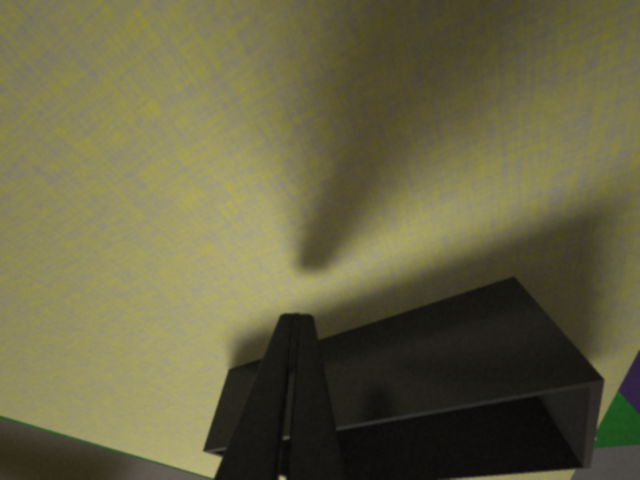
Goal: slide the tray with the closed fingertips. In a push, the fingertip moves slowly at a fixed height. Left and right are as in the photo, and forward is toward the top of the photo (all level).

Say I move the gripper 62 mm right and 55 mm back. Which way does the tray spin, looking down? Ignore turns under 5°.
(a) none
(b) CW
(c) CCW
b
